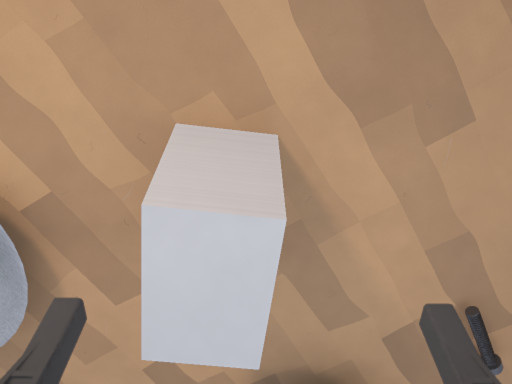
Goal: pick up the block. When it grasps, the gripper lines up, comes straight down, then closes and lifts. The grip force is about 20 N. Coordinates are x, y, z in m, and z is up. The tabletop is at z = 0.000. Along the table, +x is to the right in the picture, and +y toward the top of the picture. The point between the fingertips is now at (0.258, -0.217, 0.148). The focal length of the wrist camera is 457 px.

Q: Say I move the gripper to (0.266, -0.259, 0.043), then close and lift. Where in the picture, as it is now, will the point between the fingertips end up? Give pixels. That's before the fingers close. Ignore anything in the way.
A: (268, 229)

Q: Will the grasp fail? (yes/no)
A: yes

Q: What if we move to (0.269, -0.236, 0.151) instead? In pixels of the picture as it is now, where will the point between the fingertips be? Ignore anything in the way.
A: (286, 358)

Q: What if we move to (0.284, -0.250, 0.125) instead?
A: (322, 328)

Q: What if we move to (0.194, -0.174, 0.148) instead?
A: (3, 185)

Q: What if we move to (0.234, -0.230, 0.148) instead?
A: (177, 341)

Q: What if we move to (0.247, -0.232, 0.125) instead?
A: (223, 293)

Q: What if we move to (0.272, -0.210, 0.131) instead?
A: (297, 257)
